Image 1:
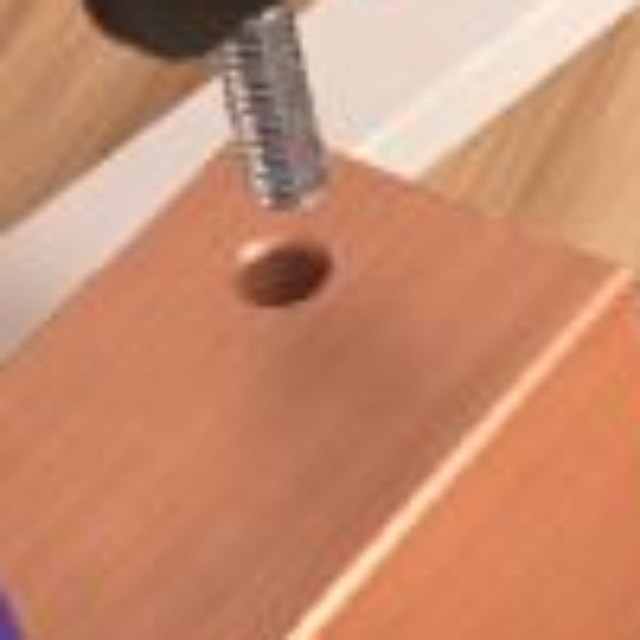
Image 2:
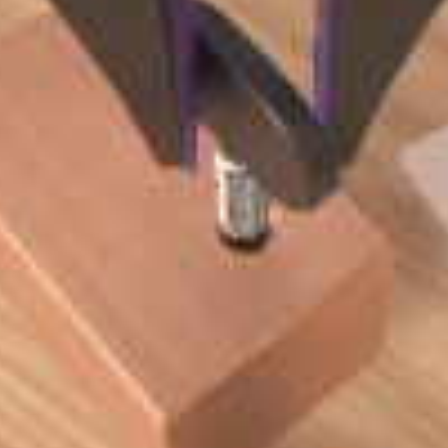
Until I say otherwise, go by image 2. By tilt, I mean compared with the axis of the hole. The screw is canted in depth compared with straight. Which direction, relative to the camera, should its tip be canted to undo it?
Toward the camera
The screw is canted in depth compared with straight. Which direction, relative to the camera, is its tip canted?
Away from the camera
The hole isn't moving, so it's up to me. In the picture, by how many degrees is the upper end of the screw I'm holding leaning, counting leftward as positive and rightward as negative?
-2°
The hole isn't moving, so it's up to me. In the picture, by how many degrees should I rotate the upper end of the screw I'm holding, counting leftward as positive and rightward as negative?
2°
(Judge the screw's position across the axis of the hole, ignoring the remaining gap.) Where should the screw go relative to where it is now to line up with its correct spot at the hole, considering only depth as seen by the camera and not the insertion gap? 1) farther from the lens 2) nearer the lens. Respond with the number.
1
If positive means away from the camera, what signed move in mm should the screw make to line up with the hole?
+2.2 mm
